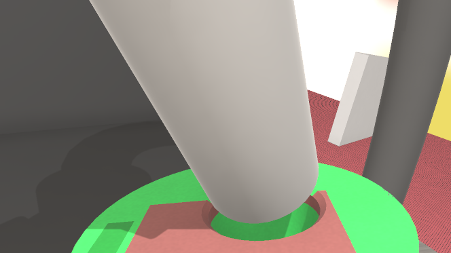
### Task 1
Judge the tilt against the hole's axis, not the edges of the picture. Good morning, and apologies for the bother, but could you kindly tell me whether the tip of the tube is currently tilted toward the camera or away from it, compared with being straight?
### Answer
Away
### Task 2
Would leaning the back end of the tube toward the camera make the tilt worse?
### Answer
Yes
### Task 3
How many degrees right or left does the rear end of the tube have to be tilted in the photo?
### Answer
10° right.
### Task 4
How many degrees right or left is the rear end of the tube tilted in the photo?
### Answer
10° left.
